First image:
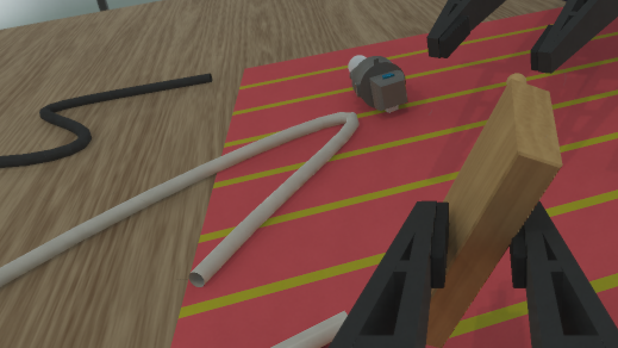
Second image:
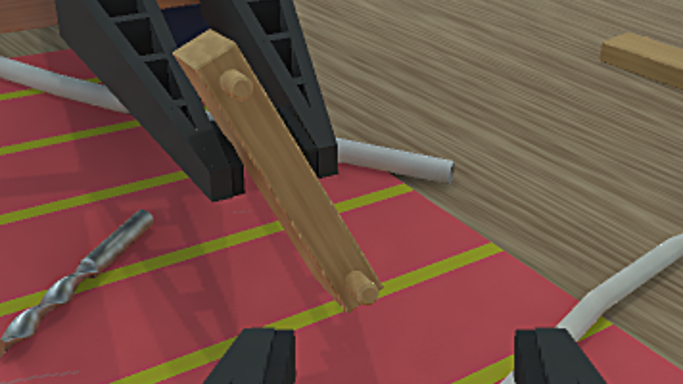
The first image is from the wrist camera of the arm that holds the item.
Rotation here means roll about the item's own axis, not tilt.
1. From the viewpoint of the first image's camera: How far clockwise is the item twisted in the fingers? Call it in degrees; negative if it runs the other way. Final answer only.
23.1
